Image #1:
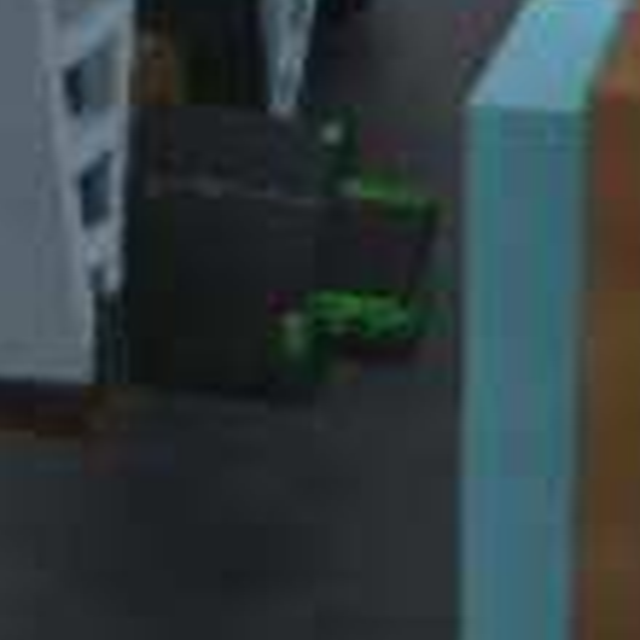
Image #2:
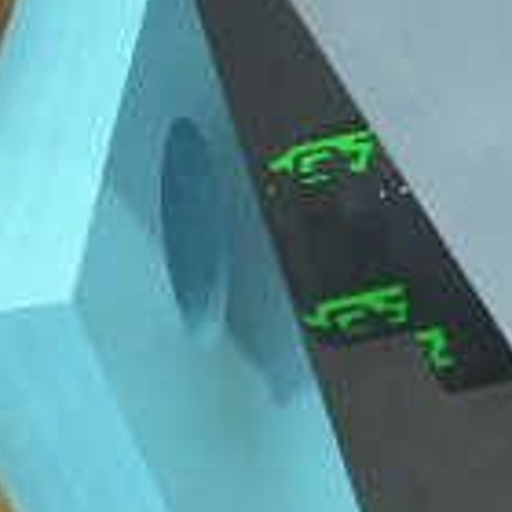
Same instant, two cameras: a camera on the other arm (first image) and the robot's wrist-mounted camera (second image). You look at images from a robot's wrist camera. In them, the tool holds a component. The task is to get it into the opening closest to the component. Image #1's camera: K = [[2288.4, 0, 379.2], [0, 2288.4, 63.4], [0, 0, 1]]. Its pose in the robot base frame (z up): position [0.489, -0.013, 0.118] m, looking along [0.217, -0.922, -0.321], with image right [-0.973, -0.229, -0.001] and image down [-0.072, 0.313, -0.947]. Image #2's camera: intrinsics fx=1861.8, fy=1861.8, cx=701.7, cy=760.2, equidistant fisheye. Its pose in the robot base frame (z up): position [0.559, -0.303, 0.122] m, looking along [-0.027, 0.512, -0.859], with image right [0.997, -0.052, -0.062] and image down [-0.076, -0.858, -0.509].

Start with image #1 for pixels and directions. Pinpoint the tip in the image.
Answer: (424, 280)

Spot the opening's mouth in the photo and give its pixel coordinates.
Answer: (498, 213)

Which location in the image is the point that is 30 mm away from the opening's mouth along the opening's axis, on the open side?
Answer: (188, 186)

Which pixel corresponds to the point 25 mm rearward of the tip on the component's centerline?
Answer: (161, 242)

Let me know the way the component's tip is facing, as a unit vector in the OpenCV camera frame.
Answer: [0.98, 0.13, -0.12]

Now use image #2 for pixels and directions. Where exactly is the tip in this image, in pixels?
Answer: (303, 243)

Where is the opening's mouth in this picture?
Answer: (196, 231)

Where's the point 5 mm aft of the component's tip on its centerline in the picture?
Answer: (368, 228)

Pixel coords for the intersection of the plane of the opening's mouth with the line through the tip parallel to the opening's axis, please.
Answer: (222, 254)

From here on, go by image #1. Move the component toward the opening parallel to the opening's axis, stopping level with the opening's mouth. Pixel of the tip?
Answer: (490, 286)

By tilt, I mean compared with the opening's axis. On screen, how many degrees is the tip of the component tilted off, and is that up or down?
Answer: 3°, down

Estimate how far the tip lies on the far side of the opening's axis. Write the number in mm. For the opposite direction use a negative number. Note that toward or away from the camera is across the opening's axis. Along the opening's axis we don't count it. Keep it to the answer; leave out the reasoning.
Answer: -1.0

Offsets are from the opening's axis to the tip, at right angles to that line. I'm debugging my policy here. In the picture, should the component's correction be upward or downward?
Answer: Upward

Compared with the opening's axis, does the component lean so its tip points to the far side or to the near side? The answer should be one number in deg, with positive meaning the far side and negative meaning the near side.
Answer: +6

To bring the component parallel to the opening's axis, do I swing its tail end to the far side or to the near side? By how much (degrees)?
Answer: far side, 6°

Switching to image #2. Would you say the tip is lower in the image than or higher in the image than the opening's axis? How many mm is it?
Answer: lower, 1.9 mm

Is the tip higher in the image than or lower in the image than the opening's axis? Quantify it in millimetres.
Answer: lower, 1.9 mm
